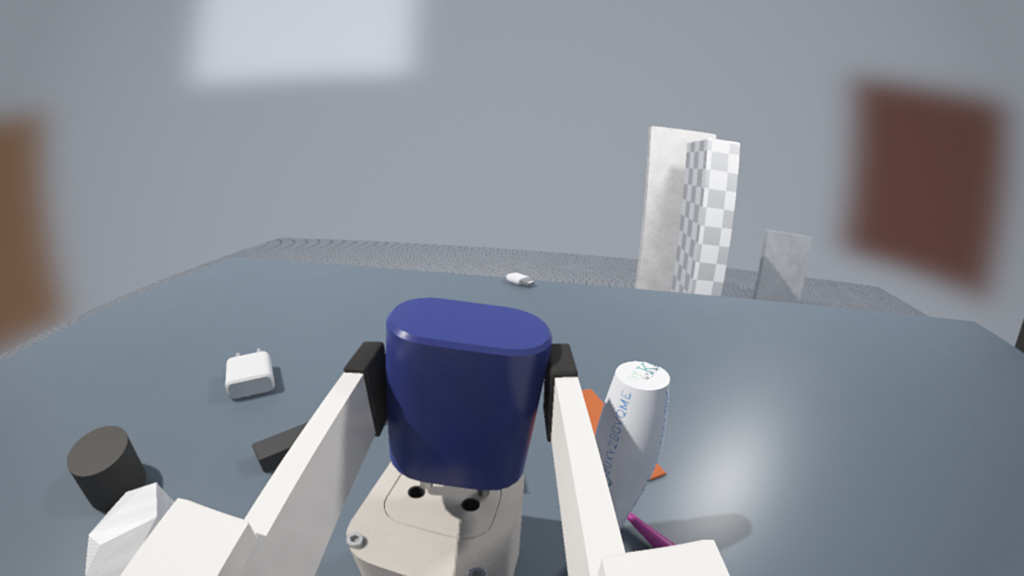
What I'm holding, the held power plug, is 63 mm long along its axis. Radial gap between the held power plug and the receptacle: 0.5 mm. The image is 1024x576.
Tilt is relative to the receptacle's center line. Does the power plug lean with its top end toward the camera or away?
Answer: toward

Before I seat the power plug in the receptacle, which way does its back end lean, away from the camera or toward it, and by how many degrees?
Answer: Toward the camera, by 2.7 degrees.
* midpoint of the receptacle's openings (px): (442, 498)

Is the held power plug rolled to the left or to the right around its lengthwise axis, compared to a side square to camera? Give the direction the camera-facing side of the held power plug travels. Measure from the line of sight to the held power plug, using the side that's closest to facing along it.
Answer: left

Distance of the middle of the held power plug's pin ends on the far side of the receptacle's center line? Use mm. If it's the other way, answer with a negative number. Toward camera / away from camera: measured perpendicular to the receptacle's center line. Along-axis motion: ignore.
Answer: 2.4

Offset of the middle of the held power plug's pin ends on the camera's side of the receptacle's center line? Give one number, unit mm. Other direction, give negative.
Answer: -2.4

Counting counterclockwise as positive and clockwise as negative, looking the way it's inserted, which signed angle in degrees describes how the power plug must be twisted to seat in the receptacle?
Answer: -11.6°
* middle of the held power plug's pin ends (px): (454, 489)
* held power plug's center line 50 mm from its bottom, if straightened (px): (445, 361)
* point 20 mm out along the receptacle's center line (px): (438, 455)
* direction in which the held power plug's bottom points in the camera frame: [-0.14, 0.93, 0.34]

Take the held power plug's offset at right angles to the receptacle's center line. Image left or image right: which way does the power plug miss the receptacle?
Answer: Image right

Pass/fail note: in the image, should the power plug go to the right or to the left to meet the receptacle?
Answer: To the left
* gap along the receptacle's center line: 1.4 mm

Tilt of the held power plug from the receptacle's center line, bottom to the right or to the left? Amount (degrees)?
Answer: left, 5.9°

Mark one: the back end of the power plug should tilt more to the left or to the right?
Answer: left
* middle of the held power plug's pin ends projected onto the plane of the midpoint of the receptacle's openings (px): (454, 492)
